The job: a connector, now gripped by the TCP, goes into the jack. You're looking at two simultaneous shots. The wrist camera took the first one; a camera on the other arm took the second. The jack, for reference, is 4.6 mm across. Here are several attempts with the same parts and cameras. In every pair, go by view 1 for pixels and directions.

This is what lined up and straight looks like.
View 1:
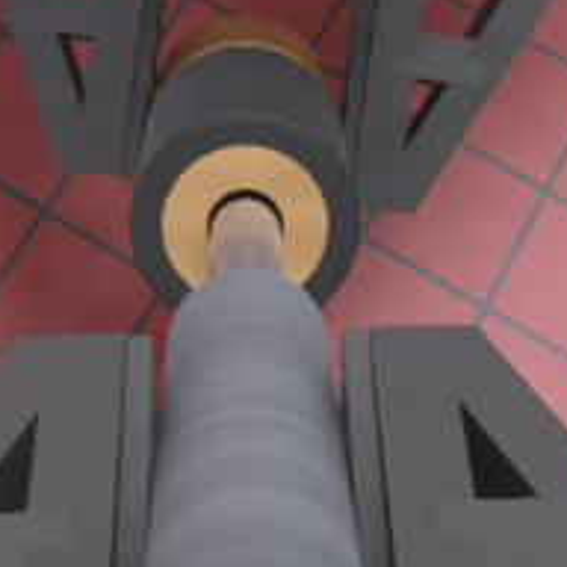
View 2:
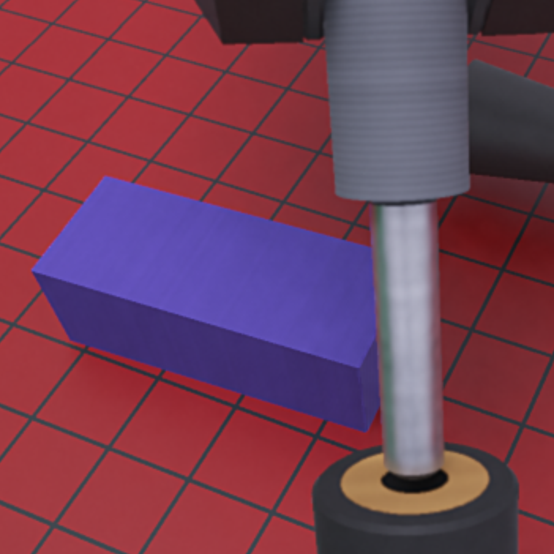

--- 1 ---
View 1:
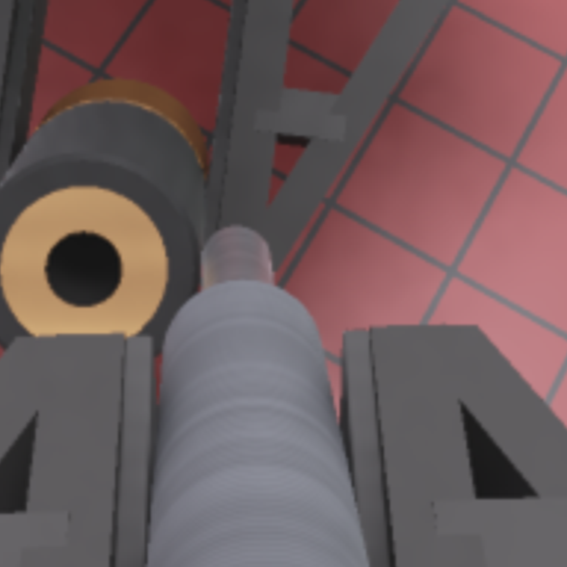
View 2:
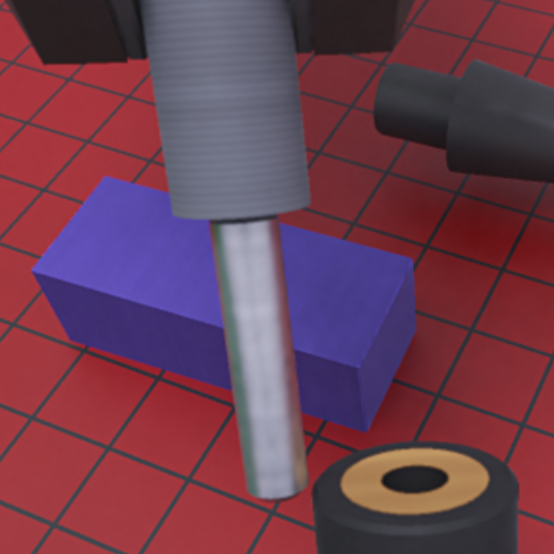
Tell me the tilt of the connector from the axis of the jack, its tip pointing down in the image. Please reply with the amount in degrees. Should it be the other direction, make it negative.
-1

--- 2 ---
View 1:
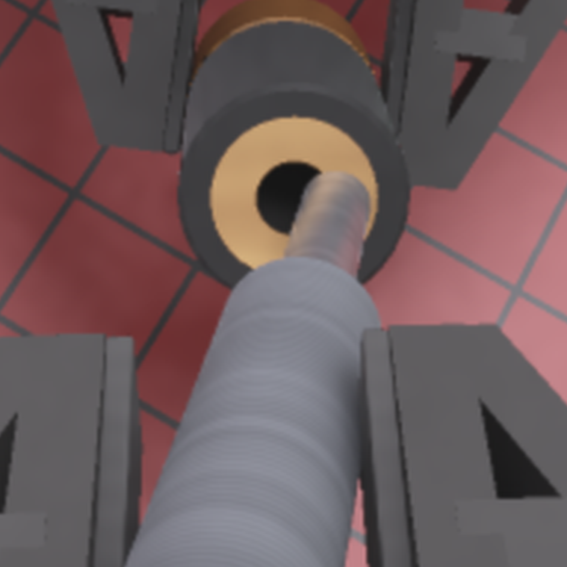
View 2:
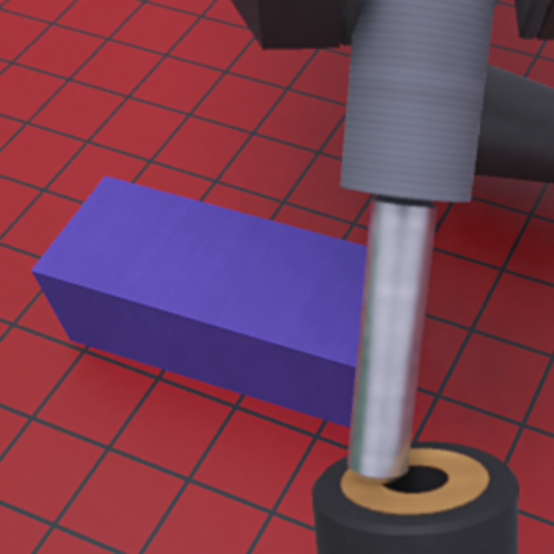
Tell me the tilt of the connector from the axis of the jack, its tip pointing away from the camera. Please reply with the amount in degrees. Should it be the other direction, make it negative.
-2

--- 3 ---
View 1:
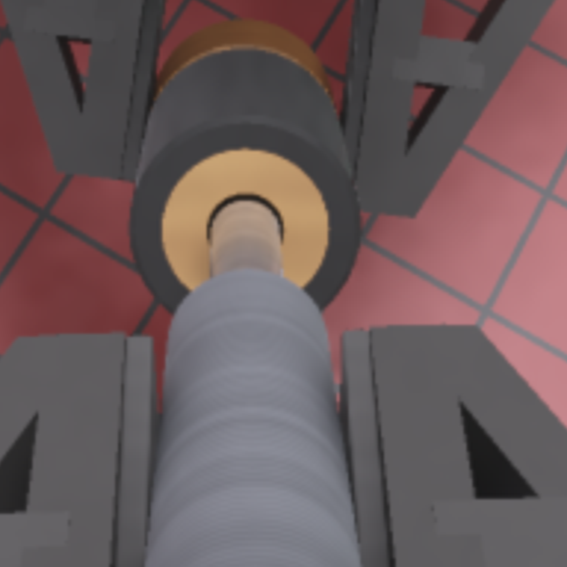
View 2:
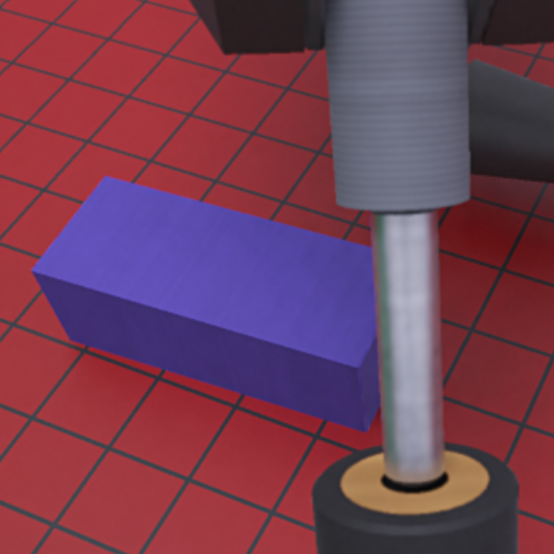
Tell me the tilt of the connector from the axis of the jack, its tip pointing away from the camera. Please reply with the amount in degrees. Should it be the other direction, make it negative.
0

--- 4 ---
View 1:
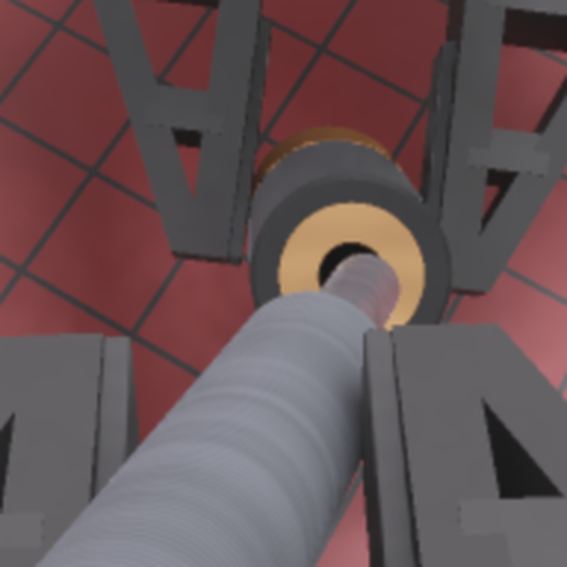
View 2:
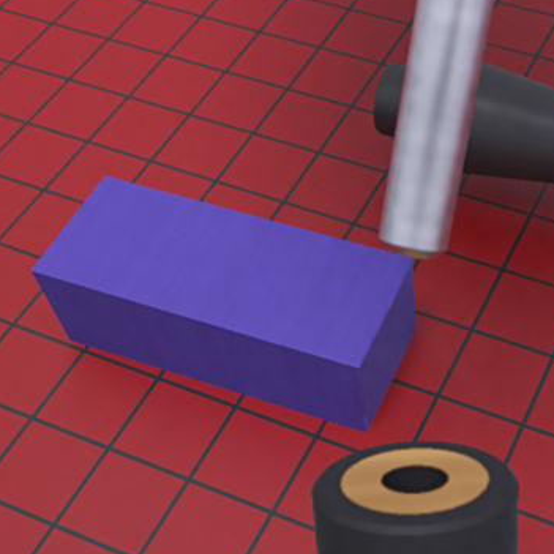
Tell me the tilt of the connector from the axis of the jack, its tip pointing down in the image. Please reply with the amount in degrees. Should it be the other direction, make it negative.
-2

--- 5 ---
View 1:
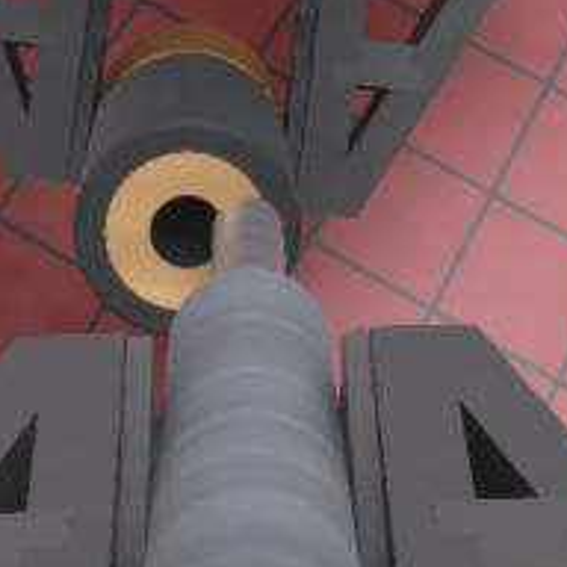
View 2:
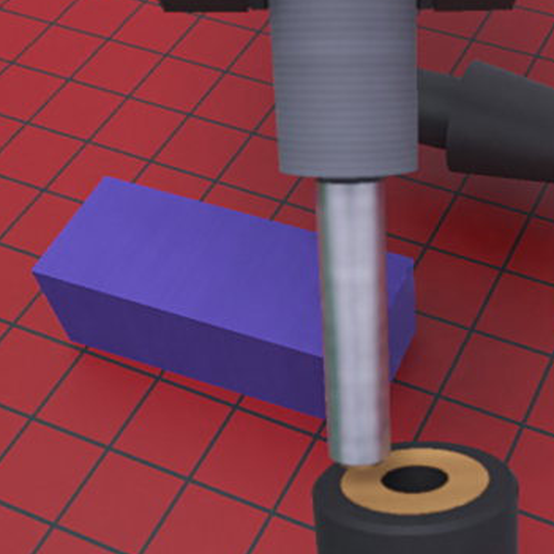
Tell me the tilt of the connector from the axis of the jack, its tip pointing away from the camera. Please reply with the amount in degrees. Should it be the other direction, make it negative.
0
